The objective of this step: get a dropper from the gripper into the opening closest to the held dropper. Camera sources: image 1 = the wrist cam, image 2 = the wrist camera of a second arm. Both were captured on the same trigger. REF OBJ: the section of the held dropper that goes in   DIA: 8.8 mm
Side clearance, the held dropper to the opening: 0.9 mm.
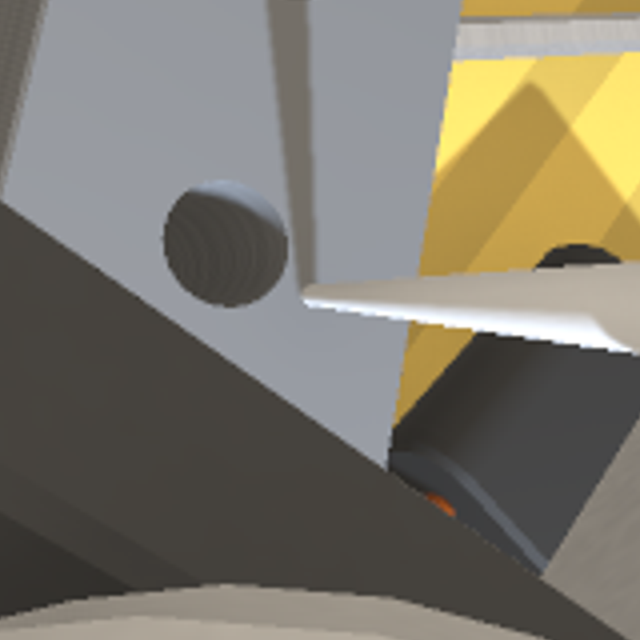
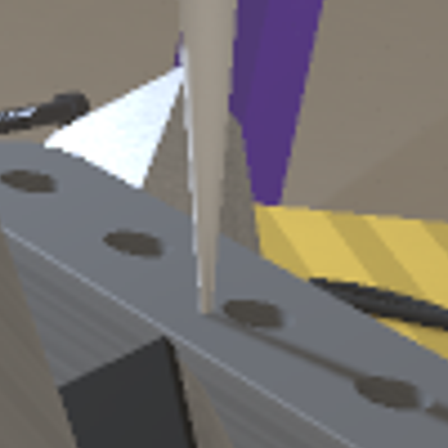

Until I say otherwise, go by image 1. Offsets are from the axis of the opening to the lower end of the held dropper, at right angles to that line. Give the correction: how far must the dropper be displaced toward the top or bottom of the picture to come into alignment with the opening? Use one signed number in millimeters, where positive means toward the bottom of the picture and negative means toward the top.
-5.7 mm
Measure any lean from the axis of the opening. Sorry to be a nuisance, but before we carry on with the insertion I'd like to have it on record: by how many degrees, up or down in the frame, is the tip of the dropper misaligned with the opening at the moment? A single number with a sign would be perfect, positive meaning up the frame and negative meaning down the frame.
+8°
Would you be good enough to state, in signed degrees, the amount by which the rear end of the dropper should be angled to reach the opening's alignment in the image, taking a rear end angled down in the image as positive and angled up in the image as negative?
-8°
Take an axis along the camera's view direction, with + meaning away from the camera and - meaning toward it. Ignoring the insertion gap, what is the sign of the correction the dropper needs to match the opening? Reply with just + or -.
-
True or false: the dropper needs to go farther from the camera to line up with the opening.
False
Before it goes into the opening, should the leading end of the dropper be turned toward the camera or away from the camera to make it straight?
away
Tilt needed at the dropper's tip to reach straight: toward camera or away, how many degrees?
Away, 7°
